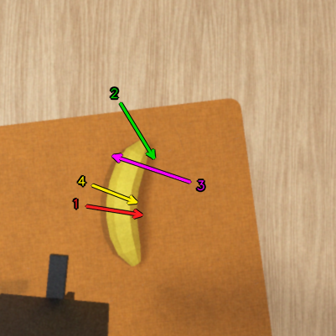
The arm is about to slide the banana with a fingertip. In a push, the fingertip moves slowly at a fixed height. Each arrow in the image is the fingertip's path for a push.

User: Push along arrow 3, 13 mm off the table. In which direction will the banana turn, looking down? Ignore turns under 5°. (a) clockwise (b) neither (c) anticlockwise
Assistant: c
